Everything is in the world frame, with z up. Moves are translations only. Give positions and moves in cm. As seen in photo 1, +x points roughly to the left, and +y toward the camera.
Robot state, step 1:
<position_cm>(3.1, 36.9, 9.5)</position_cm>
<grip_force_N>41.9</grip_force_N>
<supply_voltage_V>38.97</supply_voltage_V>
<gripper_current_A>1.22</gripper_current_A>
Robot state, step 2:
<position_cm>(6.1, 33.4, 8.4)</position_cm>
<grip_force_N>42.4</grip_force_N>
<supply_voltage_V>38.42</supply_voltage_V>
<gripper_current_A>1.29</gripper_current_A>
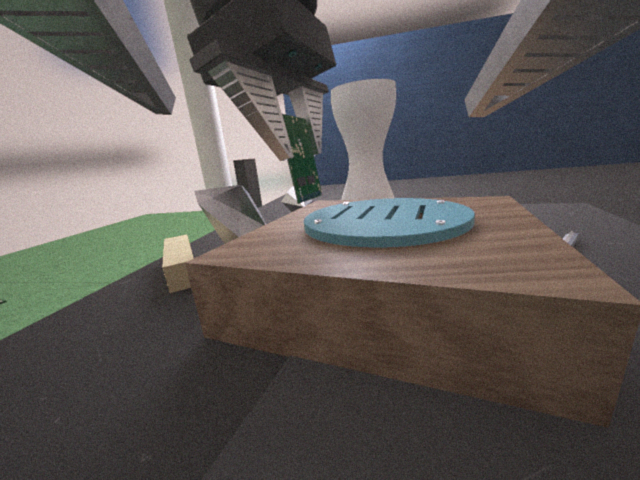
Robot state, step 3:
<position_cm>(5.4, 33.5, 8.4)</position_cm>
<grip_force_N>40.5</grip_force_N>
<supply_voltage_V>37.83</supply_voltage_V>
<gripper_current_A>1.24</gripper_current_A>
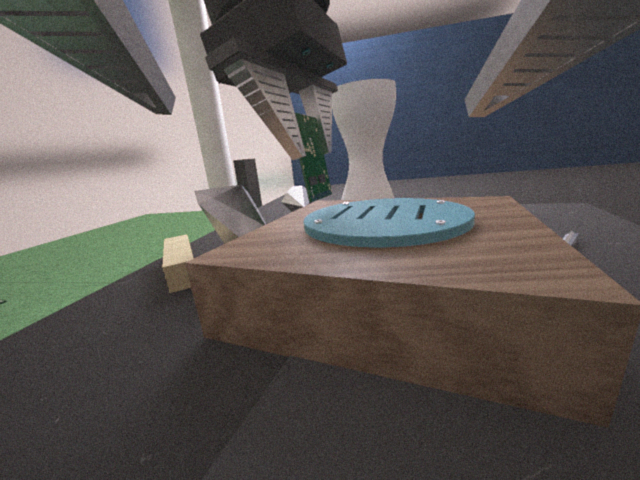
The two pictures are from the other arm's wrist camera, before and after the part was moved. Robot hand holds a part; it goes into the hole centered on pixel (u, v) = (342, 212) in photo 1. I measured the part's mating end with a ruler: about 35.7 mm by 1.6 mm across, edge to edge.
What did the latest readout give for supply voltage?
37.83 V
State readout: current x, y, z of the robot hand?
(5.4, 33.5, 8.4)
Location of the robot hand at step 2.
(6.1, 33.4, 8.4)
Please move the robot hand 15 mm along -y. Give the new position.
(5.4, 32.0, 8.4)
